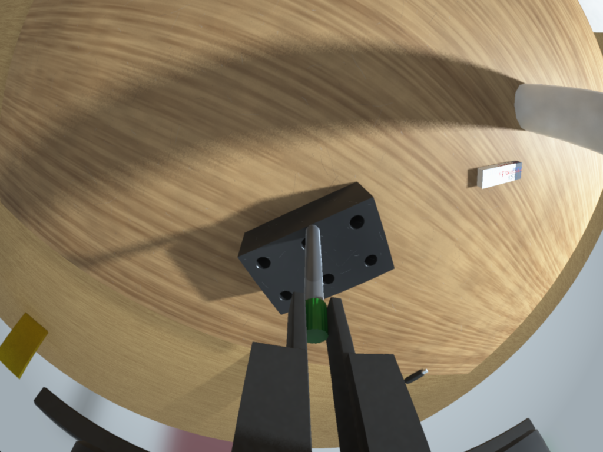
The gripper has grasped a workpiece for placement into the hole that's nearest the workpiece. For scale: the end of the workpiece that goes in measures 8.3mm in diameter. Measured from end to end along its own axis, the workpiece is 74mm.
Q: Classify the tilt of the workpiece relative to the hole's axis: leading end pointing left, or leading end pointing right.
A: Right
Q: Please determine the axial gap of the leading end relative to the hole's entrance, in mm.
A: 0.6 mm
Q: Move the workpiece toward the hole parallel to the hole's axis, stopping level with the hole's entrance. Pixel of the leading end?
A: (312, 229)
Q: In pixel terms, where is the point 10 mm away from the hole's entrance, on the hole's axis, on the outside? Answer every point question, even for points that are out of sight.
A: (310, 252)
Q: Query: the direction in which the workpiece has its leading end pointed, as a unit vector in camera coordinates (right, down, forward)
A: [0.03, -0.50, 0.87]
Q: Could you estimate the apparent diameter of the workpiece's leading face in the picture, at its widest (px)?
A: 12 px
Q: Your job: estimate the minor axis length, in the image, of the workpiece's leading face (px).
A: 10 px
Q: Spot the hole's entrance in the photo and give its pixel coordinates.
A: (309, 243)
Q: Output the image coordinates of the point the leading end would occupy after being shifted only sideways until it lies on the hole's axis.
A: (309, 244)
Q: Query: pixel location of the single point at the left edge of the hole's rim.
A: (301, 245)
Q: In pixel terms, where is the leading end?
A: (312, 230)
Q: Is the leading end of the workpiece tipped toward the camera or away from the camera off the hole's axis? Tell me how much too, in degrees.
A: Toward, 3 degrees
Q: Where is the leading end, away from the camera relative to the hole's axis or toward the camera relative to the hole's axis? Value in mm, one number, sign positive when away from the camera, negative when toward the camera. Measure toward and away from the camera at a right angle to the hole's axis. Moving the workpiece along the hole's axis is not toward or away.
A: -9.2
